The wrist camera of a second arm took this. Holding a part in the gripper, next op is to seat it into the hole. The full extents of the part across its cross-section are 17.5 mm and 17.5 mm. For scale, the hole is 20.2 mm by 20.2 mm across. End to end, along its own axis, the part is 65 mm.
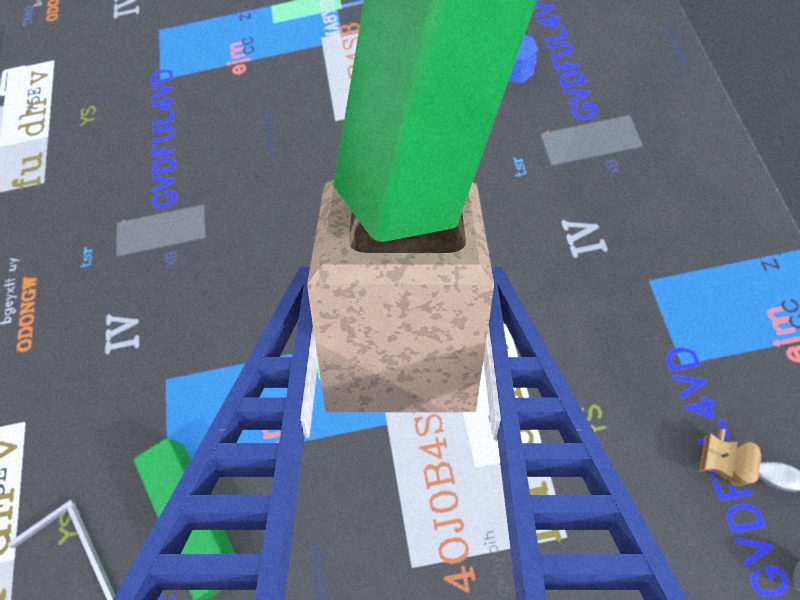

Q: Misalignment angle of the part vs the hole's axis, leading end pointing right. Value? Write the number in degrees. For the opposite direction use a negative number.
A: -12
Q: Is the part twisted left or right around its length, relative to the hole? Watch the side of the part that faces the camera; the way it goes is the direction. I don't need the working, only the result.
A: right
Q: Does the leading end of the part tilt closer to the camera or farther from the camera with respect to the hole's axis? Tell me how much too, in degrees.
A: farther, 1 degree
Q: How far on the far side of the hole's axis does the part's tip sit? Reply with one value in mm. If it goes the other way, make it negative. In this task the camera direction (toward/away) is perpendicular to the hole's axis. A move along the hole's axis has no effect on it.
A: +0.1
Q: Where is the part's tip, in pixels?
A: (394, 206)
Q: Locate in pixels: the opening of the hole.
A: (407, 218)
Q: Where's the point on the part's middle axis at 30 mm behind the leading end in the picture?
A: (438, 37)
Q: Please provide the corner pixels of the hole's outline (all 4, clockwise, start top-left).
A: (354, 187), (459, 187), (467, 252), (347, 252)
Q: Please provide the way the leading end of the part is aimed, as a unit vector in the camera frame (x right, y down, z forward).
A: [-0.21, 0.70, 0.68]
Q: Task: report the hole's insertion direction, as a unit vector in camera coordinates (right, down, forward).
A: [0.00, 0.73, 0.68]
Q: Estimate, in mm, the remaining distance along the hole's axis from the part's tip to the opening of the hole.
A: 2.4 mm
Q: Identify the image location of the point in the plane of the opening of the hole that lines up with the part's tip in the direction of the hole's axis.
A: (394, 217)
